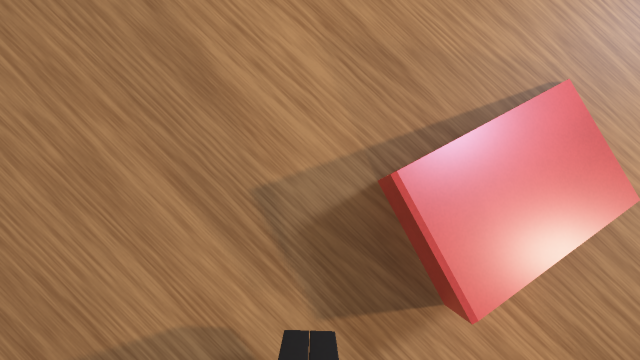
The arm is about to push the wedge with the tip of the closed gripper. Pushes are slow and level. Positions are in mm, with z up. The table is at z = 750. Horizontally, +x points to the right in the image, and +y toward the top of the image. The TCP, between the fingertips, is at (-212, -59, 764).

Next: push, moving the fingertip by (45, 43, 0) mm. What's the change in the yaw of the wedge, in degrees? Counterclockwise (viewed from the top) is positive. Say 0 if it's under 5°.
-17

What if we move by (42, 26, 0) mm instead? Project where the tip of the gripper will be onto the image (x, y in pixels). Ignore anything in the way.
(456, 259)

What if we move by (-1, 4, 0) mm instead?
(304, 338)
